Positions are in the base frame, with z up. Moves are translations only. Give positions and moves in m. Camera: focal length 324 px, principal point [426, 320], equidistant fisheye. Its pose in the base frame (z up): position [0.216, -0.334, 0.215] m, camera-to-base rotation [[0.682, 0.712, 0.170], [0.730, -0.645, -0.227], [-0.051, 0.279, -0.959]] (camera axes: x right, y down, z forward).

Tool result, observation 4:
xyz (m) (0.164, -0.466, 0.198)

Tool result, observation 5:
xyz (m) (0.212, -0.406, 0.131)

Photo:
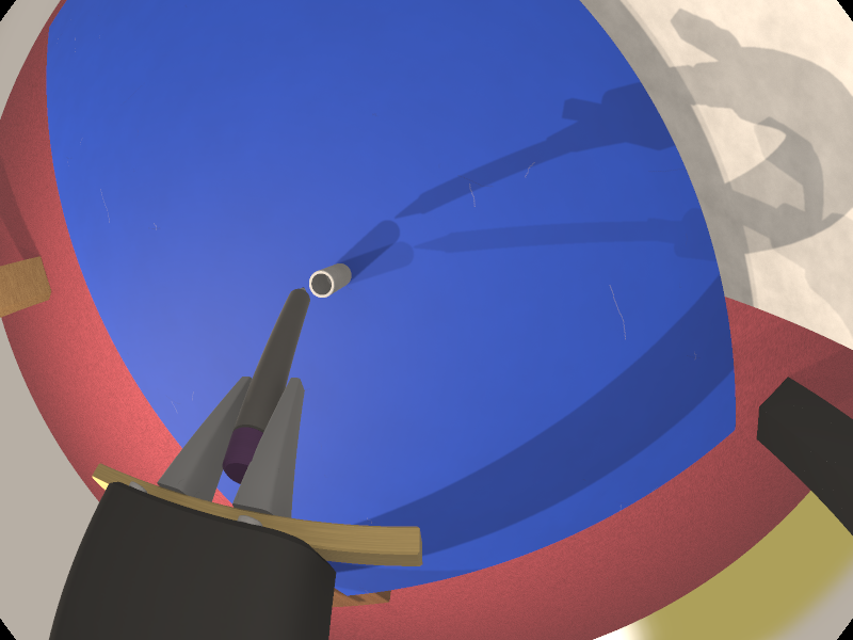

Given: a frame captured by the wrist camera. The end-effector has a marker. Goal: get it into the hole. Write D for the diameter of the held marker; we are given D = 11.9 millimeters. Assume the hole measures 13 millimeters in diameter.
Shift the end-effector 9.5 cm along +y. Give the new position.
(0.212, -0.311, 0.131)
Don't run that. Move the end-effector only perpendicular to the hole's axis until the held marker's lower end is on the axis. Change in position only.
(0.004, 0.005, 0.000)
